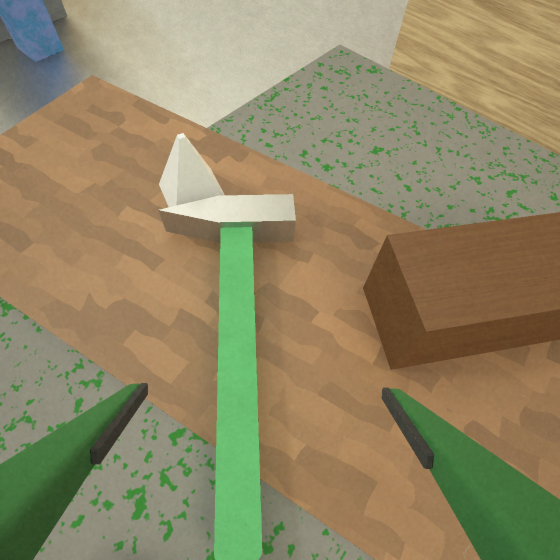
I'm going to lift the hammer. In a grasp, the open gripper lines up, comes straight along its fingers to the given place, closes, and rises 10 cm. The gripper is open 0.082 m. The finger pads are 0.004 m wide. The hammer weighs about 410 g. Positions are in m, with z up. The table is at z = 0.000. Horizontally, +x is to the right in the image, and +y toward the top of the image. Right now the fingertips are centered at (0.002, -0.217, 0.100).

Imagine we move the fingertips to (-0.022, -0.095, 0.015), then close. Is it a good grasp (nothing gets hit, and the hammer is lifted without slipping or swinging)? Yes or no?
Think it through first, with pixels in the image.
Open fingertips: (175, 245) and (292, 248)
Their height above the table: 0.015 m
Way in: clear.
The fingers overlap it by 0.007 m from their tips.
Width at the pads: 0.022 m
Once gripped, the pads press on it head-on.
Weight: about 410 g
Center of mass: (241, 233)
The pads can hold that.
Answer: Yes

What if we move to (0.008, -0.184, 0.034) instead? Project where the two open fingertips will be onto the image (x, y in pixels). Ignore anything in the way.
(199, 359) and (350, 362)

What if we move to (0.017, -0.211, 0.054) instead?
(208, 403) and (385, 406)
